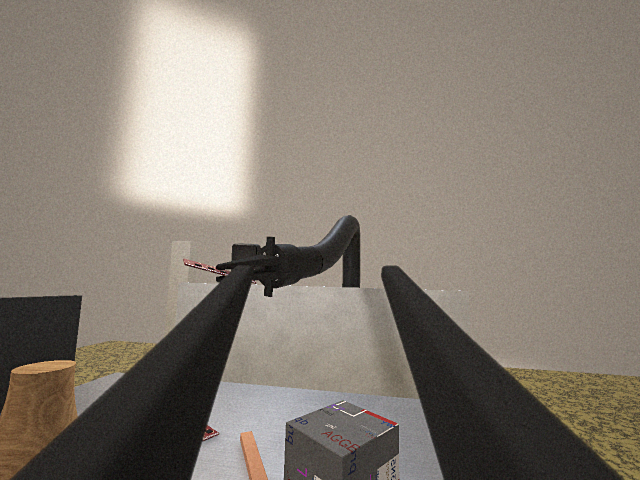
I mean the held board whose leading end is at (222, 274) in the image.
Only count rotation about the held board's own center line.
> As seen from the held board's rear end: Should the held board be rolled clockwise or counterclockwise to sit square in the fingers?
Clockwise

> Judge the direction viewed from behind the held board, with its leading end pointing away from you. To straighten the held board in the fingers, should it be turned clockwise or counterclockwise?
Clockwise

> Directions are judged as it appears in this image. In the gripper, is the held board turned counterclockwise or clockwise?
Clockwise
